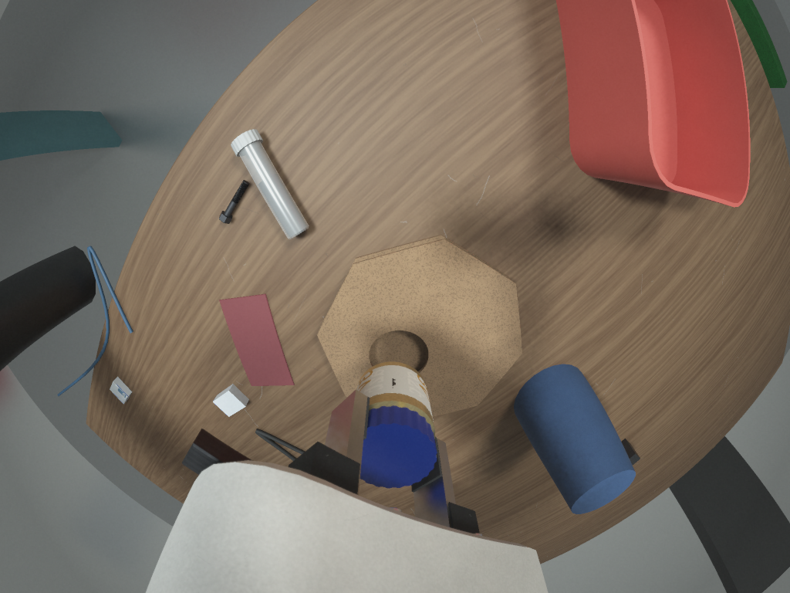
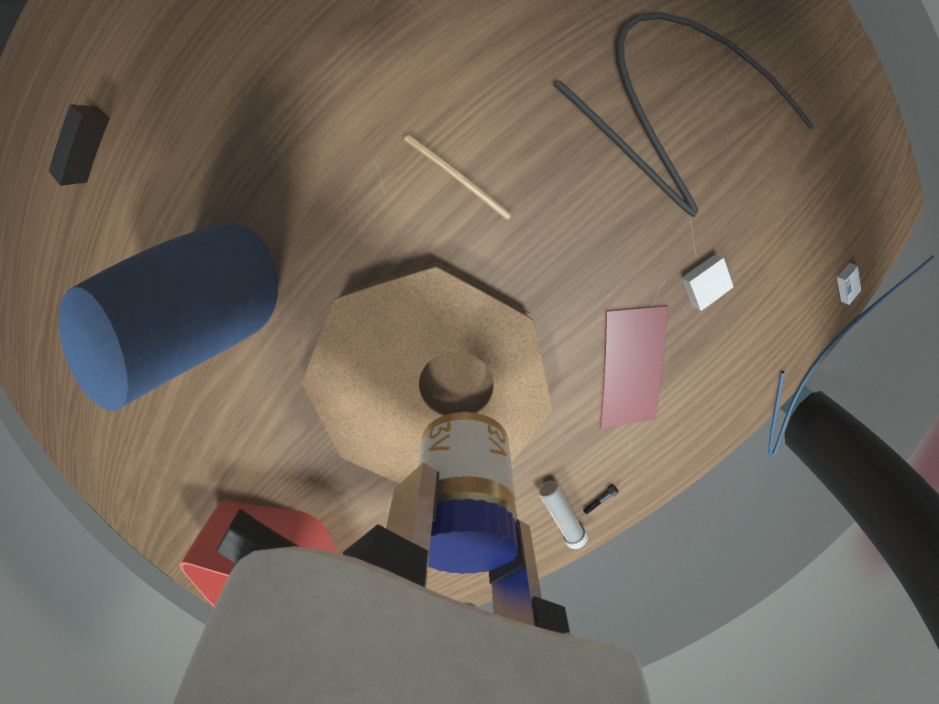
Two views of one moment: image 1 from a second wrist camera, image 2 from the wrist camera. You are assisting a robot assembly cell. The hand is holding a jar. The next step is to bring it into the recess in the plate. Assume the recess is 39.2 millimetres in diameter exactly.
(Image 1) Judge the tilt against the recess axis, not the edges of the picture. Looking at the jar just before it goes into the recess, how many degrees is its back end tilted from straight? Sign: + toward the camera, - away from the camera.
+10.6°
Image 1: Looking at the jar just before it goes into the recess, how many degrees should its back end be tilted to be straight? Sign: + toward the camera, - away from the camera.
-10.6°
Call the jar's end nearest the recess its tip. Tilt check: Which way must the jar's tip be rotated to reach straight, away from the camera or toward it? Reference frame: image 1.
The tip must be rotated 10.6° toward the camera.
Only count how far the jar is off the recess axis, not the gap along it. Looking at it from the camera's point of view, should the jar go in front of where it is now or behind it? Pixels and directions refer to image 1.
behind
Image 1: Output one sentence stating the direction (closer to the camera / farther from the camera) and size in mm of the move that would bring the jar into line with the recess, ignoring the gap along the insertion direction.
Move it 4.7 mm farther from the camera.
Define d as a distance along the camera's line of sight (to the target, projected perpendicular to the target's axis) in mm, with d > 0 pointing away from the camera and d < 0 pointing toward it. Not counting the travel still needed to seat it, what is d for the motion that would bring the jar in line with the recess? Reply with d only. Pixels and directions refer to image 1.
4.7
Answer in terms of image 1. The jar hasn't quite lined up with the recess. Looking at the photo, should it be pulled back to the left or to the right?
It should be pulled back to the right.
